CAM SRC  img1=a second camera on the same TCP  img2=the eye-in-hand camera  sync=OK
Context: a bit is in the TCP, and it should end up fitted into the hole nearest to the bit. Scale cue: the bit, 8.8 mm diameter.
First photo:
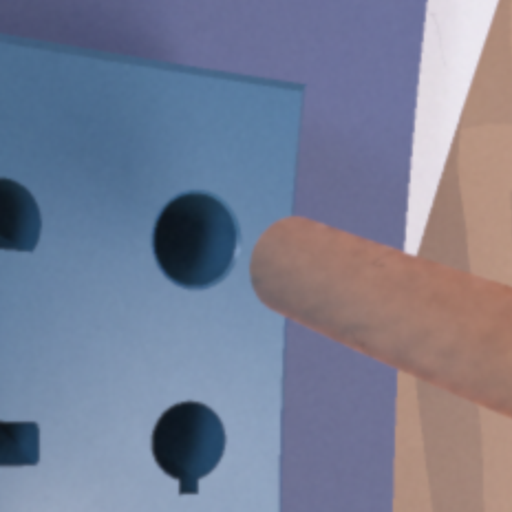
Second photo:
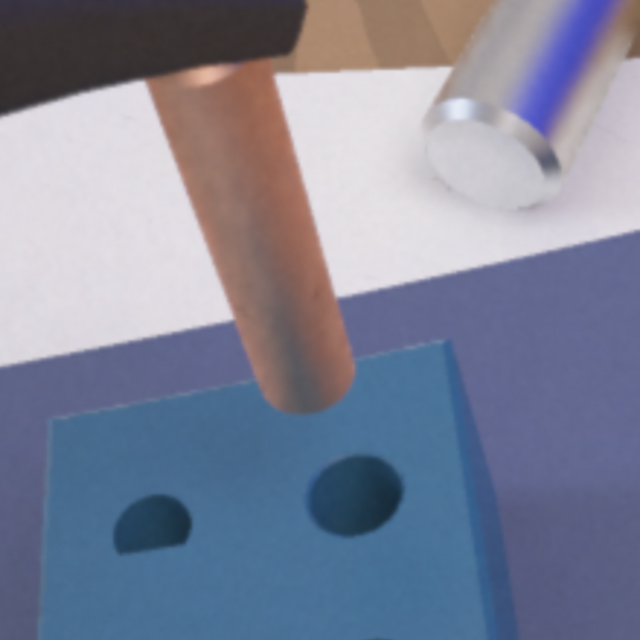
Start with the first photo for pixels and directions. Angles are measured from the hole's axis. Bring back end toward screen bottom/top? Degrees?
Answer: Toward screen top, 4°
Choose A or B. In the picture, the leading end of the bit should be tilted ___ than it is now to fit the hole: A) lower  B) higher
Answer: A
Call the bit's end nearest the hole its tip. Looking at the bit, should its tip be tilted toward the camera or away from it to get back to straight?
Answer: away
